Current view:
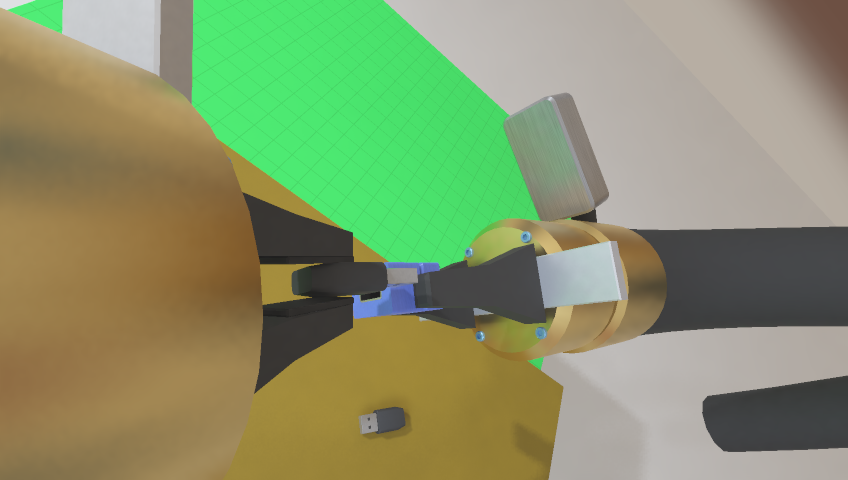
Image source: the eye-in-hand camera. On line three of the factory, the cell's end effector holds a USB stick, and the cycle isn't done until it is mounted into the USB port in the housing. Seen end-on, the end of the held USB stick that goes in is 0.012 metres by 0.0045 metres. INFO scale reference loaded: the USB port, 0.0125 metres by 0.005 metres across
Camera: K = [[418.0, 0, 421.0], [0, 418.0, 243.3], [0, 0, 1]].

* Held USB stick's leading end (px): (405, 277)
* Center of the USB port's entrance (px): (370, 291)
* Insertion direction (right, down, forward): [0.77, 0.03, 0.64]
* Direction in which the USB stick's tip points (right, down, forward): [0.77, 0.03, 0.64]
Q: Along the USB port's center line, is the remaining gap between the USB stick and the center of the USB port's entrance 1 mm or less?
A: Yes
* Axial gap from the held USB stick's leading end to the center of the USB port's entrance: 0.1 mm
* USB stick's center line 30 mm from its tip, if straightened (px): (314, 280)
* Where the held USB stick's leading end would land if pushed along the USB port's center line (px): (406, 277)
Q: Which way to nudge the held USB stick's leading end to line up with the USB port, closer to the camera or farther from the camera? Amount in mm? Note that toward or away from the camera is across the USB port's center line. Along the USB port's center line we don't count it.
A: Farther, 20.6 mm
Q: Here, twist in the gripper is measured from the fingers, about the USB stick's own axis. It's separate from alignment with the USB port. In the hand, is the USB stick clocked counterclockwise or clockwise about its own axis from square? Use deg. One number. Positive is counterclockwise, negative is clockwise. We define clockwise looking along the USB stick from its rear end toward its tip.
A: 10
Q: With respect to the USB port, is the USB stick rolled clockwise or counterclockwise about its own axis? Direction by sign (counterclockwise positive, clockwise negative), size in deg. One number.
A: -1
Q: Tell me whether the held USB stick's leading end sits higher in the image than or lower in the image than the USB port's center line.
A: Higher
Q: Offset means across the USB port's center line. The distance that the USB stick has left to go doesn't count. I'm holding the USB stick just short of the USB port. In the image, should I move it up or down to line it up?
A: down
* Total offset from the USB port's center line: 20.9 mm
